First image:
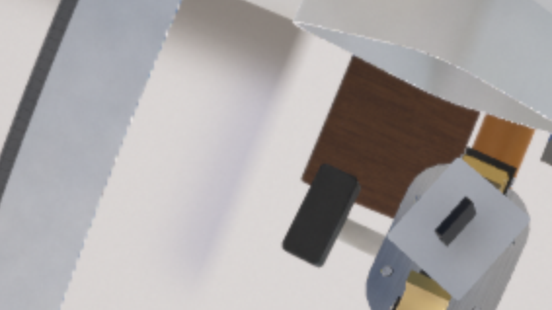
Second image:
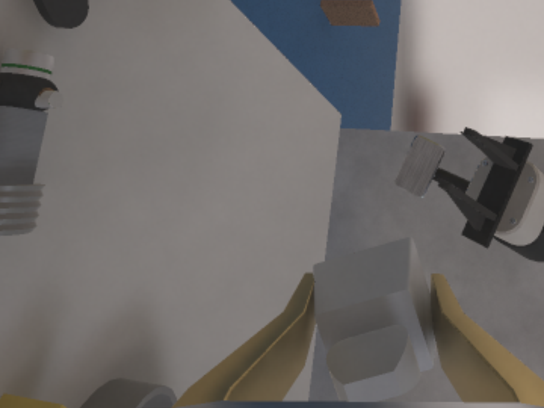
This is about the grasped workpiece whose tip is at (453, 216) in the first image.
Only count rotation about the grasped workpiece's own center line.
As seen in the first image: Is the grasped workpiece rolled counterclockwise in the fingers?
No
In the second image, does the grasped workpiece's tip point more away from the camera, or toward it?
Away
